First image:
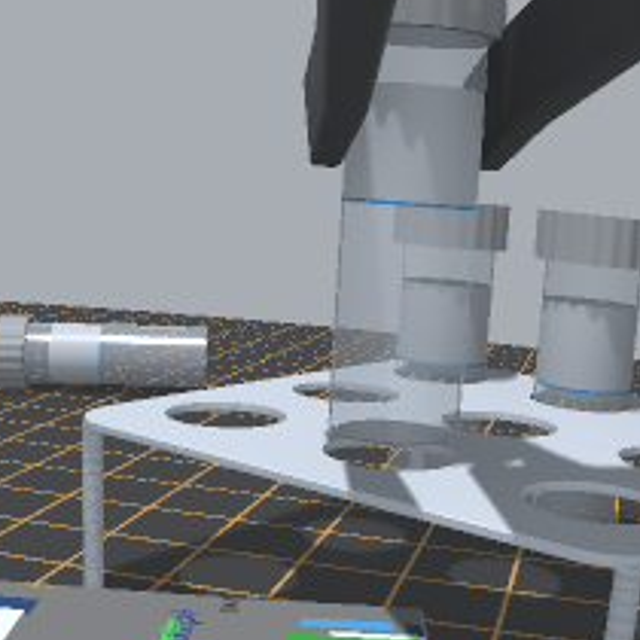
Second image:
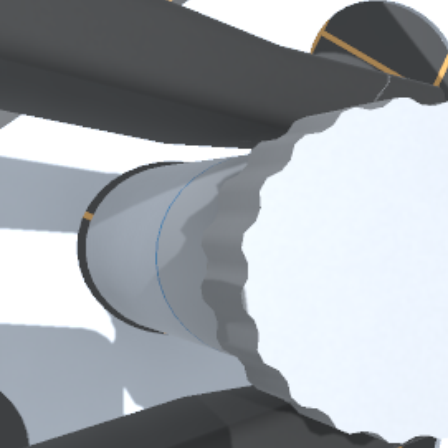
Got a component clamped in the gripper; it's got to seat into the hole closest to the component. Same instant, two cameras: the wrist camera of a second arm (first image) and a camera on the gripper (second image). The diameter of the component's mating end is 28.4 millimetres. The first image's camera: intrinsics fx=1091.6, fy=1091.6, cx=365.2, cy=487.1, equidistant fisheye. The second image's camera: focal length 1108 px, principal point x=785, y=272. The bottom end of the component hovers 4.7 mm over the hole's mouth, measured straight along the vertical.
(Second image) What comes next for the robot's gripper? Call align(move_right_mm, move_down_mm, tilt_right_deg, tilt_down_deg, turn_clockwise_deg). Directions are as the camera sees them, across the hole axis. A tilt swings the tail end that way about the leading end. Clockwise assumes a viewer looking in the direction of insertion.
align(0.6, 0.0, 0, 0, 0)
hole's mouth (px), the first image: x=390, y=452
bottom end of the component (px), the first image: x=392, y=432
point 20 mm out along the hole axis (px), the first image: x=397, y=362
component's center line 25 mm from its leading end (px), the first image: x=401, y=318
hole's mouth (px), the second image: x=178, y=248
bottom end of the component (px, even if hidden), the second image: x=181, y=248
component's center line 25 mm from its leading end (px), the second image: x=222, y=252
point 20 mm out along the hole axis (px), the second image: x=209, y=251
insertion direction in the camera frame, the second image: [-0.66, -0.04, 0.75]
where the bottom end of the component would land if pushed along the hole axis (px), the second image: x=174, y=248
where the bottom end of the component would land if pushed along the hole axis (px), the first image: x=391, y=453

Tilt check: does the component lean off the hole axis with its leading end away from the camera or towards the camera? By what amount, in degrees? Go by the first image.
0°
